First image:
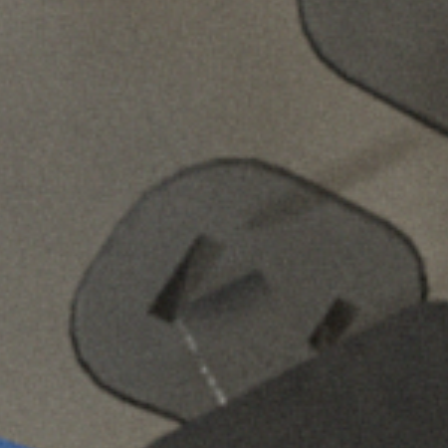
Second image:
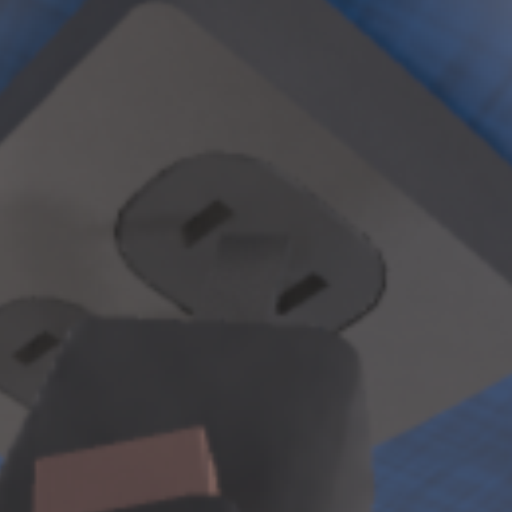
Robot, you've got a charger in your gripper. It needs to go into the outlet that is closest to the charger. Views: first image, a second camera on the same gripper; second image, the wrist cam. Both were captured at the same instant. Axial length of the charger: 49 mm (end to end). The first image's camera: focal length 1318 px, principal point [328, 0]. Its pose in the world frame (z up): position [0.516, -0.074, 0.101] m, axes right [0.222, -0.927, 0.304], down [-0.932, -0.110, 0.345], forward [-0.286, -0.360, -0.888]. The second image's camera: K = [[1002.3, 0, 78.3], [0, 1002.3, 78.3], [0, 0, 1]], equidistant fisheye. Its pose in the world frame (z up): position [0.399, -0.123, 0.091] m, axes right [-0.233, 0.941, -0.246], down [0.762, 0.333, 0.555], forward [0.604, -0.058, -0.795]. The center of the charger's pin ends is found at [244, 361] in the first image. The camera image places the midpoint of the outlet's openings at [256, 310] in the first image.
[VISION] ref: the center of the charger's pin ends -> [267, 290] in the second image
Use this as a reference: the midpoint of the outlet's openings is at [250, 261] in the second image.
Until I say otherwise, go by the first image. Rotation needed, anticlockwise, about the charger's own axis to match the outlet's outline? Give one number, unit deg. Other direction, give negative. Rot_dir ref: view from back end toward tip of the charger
38

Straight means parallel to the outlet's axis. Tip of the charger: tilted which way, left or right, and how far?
5° to the left

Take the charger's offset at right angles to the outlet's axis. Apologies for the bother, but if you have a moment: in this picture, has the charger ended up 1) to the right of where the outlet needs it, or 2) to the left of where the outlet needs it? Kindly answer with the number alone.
2

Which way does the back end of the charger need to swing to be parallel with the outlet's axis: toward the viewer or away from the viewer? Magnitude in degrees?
Toward, 3 degrees

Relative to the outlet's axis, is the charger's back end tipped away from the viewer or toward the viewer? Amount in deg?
Away, 3 degrees
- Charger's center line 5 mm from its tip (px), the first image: [269, 403]
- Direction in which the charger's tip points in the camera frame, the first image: [-0.40, -0.35, 0.85]
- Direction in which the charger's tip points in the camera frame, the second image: [0.34, -0.53, 0.78]
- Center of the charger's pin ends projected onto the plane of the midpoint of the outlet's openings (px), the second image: [272, 257]
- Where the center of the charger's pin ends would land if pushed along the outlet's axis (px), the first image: [229, 325]
